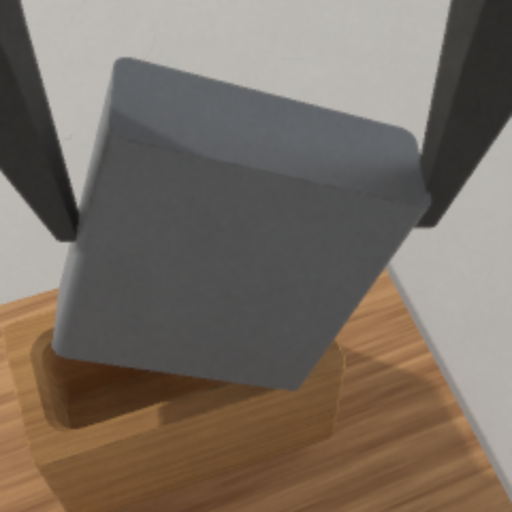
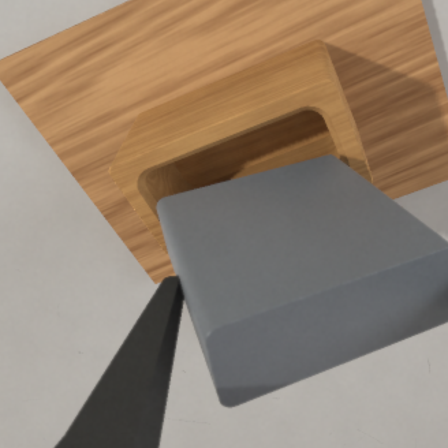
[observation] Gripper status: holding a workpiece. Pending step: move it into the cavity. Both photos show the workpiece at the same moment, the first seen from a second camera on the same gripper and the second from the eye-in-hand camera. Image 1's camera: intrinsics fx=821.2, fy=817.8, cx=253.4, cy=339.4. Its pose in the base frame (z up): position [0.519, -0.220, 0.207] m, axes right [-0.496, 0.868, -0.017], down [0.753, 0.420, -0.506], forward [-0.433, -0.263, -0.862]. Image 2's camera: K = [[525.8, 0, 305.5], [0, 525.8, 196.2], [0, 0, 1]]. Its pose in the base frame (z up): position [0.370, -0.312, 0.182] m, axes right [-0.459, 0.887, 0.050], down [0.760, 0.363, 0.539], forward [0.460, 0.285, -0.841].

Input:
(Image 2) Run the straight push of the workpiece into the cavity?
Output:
Not yet. Swing the workpiece's rear end 19° to the left and 10° away from the viewer, pivoting on its leading end. Roll it 18° anticlockwise, as seen from its rear end. Move the workpiece 4.2 mm to the left and 3.1 mm toward the viewer. Then slide it straight in.
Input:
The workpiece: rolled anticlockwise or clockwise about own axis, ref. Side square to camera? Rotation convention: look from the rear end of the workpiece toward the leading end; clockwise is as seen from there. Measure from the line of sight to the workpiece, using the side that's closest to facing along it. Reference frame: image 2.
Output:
clockwise
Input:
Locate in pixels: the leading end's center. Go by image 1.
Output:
[182, 336]
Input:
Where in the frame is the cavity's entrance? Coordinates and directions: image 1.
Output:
[171, 345]
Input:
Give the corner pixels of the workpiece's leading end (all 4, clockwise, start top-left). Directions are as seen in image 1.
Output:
[59, 279], [295, 320], [302, 392], [50, 356]
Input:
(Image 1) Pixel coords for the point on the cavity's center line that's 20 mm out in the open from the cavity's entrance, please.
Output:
[161, 297]
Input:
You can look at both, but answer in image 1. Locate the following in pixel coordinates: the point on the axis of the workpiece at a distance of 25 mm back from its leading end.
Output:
[216, 263]
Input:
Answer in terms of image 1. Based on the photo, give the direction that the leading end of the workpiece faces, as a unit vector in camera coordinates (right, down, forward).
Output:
[-0.33, 0.57, 0.75]
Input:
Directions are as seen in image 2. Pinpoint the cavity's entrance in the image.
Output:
[243, 177]
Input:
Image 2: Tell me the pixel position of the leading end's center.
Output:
[255, 205]
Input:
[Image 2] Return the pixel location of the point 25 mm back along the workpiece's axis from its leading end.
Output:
[285, 245]
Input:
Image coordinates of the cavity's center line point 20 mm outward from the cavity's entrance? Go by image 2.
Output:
[239, 214]
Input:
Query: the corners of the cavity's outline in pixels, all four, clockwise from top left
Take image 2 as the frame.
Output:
[137, 179], [318, 107], [347, 175], [178, 238]
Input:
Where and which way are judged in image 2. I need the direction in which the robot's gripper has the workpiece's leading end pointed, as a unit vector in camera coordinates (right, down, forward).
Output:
[-0.39, -0.39, 0.84]
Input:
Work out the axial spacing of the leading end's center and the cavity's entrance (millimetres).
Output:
10.3
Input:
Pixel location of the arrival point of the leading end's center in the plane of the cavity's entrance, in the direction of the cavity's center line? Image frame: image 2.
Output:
[256, 187]
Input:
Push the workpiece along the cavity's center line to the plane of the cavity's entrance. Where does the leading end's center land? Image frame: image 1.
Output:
[186, 359]
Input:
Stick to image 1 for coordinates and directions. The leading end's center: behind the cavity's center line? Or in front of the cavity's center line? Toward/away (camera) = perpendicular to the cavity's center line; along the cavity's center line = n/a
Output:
in front
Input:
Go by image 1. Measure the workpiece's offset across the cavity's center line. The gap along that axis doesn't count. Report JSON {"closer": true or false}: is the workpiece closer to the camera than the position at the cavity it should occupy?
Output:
{"closer": true}
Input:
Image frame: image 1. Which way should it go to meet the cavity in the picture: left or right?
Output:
Left
